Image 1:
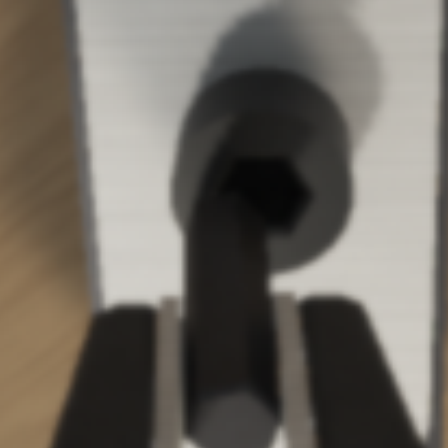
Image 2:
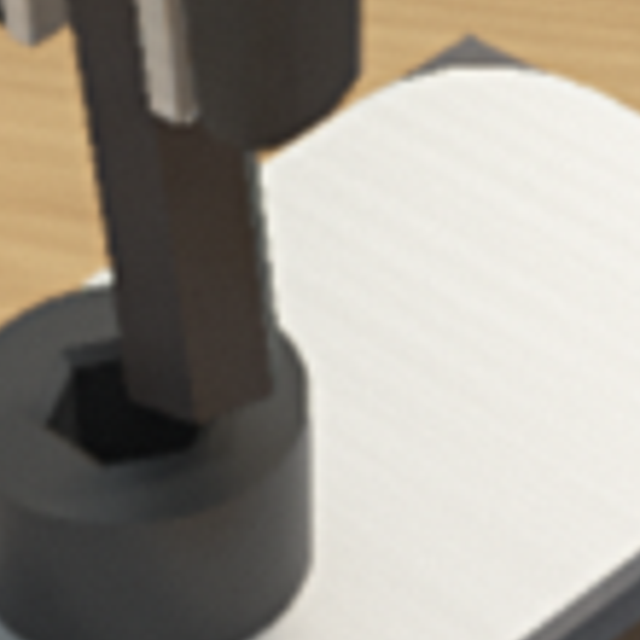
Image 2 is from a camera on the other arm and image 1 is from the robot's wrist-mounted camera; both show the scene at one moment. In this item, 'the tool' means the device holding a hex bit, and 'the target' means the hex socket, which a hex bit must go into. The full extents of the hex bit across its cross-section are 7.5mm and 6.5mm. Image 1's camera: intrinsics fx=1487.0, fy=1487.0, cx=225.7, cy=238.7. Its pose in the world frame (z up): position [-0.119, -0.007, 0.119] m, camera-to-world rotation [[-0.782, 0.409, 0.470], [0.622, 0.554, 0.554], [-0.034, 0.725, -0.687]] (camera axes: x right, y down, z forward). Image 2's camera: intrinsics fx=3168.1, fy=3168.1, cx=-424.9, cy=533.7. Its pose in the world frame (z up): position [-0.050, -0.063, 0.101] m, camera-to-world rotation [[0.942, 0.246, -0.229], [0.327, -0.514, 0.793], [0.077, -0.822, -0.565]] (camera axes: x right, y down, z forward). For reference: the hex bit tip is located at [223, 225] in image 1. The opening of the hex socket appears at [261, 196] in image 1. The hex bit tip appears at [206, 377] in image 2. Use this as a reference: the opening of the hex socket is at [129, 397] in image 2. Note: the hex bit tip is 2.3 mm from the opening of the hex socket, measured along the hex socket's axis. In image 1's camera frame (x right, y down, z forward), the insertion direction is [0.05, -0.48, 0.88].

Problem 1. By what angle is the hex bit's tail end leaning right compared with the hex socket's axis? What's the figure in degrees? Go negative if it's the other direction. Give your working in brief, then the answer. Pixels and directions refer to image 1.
Leading end at [223, 225]
30 mm back along its center line: [233, 417]
If it were straight, that would be at [202, 424]
The difference has a component of 30.3 px right
At about 14.11 px/mm, that's 30.3 / 14.11 = 2.1 mm
Its tail end leans asin(2.1 / 30) = 4° that way, so its leading end points left
Final answer: +4
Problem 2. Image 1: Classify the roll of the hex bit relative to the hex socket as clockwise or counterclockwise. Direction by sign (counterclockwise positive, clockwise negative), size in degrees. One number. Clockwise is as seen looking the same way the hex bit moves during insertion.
+11
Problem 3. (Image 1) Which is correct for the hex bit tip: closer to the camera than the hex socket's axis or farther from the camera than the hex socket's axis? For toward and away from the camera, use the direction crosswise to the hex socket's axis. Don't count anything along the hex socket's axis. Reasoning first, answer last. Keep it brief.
Image 1: leading end at [223, 225], hex socket at [261, 196]
Image 2: leading end at [206, 377], hex socket at [129, 397]
Let g be the gap along the axis, d the offset away from image 1's camera, and s the offset to the right in image 1
s ≈ -3.2 mm
In image 1 it looks 2.8 mm out along the axis: 0.45 g + 0.89 d + 0.02 s = 2.8
In image 2 it looks 0.7 mm out along the axis: 0.73 g + 0.38 d + 0.57 s = 0.7
Solving: g = 2.4 mm, d = 2.0 mm
Final answer: farther
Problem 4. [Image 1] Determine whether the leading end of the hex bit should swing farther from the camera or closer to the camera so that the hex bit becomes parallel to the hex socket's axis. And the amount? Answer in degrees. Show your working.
If it were straight, the hex bit would be seen about 28° from end-on
It's seen about 27° from end-on
Its tail end leans 28 - 27 = 1° closer to the camera, so its leading end points farther from the camera
Final answer: 1 deg closer
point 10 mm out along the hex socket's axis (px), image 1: [258, 250]
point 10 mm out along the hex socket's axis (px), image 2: [117, 234]
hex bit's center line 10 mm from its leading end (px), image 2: [182, 203]
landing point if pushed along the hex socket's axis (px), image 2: [208, 413]
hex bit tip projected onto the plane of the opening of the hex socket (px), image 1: [224, 213]
